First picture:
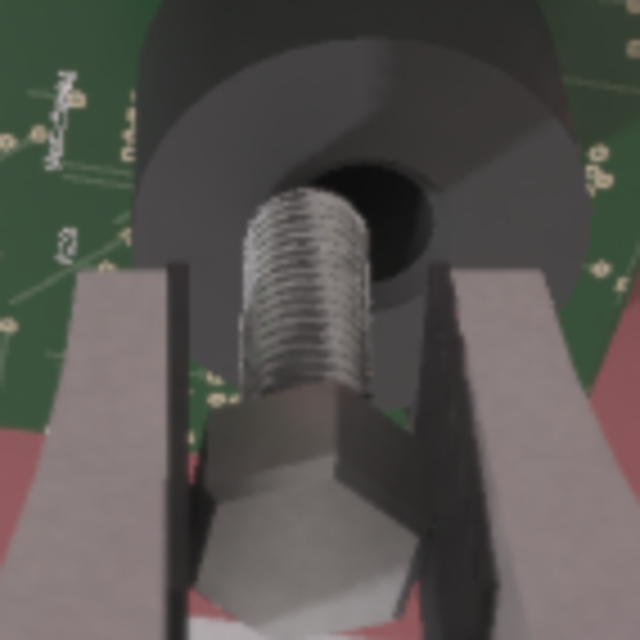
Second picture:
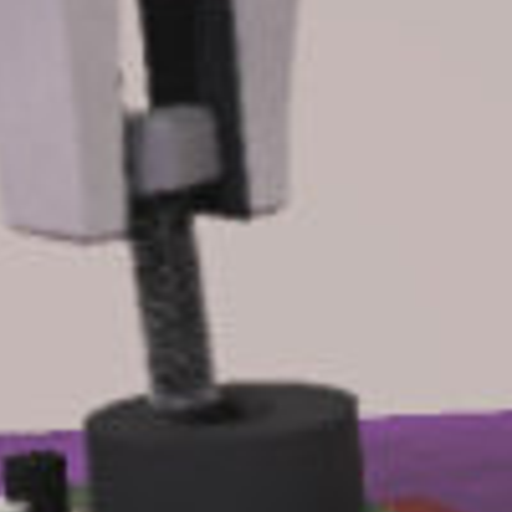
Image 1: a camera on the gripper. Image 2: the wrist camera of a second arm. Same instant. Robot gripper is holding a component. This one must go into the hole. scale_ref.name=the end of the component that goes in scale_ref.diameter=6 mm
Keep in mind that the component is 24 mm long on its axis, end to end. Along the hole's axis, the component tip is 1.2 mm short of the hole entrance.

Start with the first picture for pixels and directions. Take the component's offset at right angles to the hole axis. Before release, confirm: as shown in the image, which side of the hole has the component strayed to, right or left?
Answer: Left
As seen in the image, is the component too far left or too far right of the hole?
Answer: Too far left
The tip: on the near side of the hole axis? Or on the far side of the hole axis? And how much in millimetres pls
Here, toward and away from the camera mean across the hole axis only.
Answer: Near side, 1 mm
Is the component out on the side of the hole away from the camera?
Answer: No
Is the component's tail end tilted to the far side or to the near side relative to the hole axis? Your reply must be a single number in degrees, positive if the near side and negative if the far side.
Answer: +2
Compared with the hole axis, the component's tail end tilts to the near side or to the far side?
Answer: Near side
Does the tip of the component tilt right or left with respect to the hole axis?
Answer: Right
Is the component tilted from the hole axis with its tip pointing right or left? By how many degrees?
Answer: Right, 2 degrees
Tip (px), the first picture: [306, 237]
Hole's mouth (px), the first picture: [360, 238]
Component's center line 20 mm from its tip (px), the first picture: [305, 506]
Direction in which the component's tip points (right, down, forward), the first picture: [0.04, -0.63, 0.77]
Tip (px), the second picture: [184, 400]
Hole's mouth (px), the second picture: [220, 410]
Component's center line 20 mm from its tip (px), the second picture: [151, 158]
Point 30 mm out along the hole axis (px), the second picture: [190, 45]
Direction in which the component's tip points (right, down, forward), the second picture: [0.12, 0.97, 0.19]
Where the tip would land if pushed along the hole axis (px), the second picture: [185, 415]
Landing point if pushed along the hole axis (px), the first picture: [305, 222]
